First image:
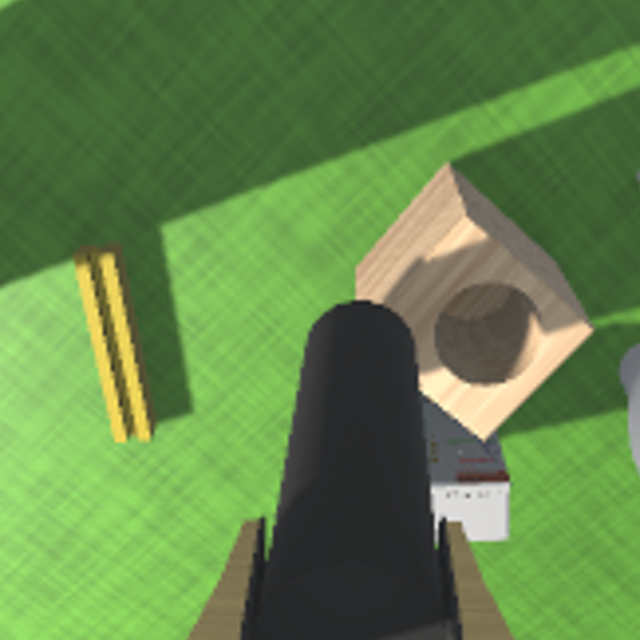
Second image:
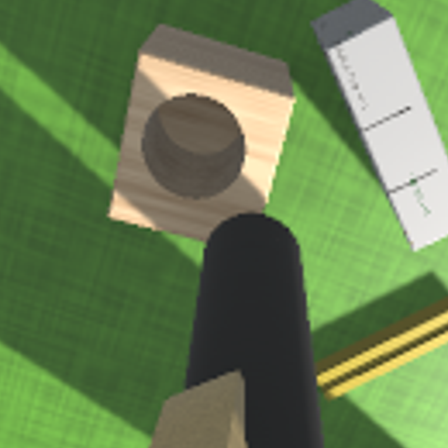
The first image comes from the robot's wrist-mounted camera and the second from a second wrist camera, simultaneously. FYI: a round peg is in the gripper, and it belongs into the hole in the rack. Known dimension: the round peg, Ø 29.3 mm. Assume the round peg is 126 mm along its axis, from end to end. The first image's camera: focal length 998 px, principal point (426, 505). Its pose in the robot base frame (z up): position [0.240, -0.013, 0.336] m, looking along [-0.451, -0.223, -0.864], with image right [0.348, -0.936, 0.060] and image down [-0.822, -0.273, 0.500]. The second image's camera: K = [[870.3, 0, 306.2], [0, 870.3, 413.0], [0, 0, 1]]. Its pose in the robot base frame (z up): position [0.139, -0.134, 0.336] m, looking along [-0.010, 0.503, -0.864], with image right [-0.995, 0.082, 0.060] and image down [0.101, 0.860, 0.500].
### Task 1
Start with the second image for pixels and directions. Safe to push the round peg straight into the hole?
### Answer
Not yet. Move the round peg 19 mm left and 29 mm closer to the camera. Then guide it straight in.
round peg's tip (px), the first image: (360, 354)
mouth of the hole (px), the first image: (488, 335)
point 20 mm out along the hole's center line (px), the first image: (497, 363)
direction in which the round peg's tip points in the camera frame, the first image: [-0.05, -0.48, 0.87]
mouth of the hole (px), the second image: (194, 147)
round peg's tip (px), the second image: (252, 260)
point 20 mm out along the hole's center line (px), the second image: (190, 165)
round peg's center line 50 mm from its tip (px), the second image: (251, 334)
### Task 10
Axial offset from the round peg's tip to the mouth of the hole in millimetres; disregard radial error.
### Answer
Unclear from this far: probably 0 to 19 mm. A closer look would settle it.
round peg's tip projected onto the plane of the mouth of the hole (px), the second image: (252, 250)
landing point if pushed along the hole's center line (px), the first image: (360, 342)
